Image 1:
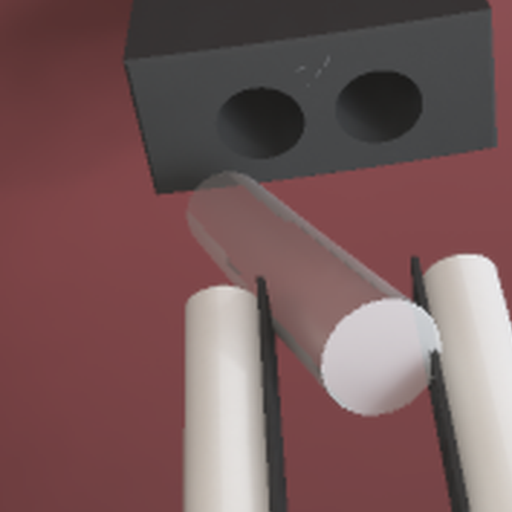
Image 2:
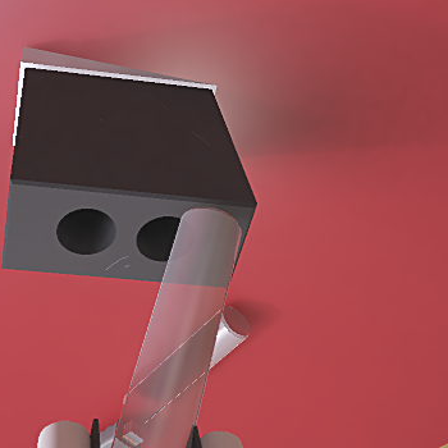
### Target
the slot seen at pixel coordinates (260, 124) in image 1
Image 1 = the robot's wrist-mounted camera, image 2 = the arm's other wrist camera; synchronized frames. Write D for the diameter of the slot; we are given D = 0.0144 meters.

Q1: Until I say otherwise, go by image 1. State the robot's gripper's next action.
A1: Tilt the grasped test tube's tail end 15° left and 25° to the far side, pivoting on its tip. Move the grasped test tube 5.8 mm right and 12.6 mm to the near side. Then slide it straight in.

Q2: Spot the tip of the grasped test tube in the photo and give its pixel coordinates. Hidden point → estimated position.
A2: (226, 211)

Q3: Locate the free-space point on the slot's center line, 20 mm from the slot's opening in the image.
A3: (264, 201)

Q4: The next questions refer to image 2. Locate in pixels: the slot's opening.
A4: (165, 239)

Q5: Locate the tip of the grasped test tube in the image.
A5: (212, 223)

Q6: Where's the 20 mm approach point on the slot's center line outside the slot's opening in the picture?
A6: (177, 300)

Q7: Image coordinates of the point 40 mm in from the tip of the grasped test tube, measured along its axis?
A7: (165, 395)

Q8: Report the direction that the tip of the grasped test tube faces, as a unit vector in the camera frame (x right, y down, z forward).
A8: [0.33, -0.74, 0.59]

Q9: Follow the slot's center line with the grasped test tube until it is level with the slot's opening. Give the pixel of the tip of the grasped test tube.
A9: (206, 204)

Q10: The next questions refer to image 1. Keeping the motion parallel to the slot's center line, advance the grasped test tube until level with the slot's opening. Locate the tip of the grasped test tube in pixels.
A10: (226, 185)
